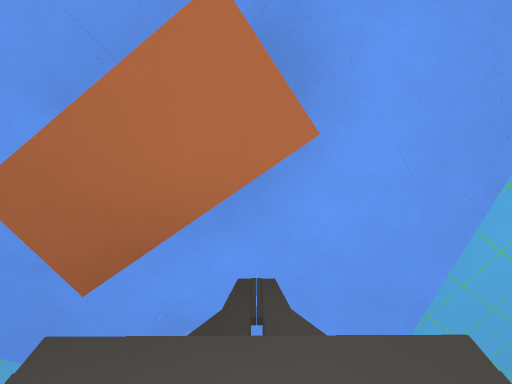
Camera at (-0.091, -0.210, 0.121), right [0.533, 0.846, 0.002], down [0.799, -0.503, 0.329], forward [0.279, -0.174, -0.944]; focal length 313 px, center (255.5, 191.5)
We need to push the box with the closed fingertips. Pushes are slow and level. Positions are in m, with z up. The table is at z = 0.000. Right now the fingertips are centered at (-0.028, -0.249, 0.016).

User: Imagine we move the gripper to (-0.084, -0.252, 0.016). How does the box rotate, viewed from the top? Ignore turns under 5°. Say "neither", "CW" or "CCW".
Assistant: CW
